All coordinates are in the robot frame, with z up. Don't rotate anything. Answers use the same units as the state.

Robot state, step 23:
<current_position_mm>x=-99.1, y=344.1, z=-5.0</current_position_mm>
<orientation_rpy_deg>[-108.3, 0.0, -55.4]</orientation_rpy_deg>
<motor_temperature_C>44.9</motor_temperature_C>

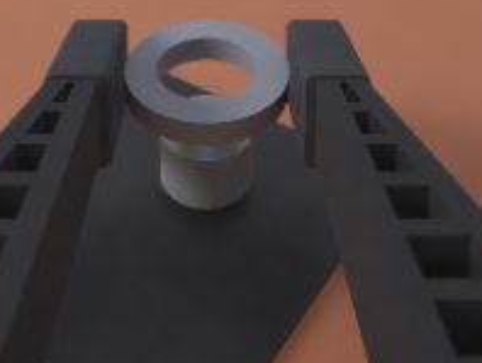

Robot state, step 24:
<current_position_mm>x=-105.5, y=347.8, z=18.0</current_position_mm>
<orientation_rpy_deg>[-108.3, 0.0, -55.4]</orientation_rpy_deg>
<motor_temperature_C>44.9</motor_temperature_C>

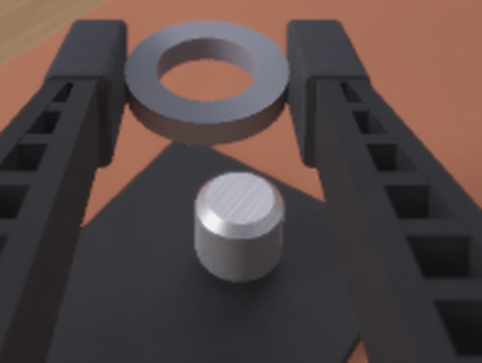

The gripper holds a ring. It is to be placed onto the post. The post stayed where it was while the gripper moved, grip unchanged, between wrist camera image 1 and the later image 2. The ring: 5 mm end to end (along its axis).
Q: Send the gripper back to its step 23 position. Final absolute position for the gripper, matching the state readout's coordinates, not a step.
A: x=-99.1, y=344.1, z=-5.0
